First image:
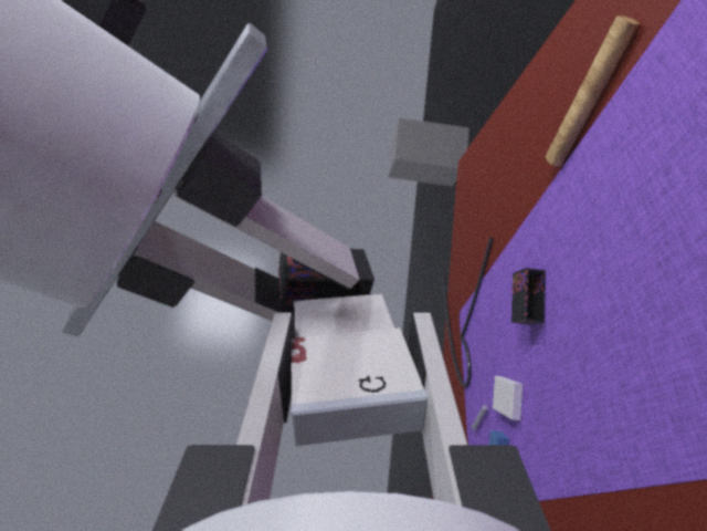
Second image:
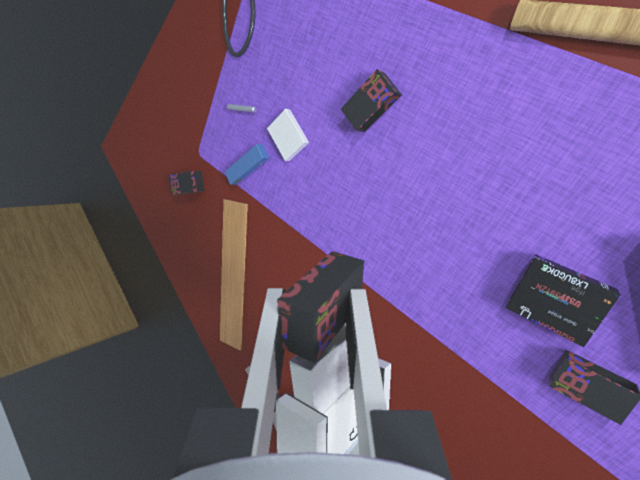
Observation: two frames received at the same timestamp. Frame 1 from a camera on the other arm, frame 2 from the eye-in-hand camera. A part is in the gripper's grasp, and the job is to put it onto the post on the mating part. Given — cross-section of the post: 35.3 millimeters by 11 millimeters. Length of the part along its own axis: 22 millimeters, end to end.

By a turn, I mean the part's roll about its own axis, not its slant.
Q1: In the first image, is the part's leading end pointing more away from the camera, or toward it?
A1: Toward
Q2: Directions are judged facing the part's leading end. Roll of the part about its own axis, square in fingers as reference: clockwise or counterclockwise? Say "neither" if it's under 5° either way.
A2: Counterclockwise
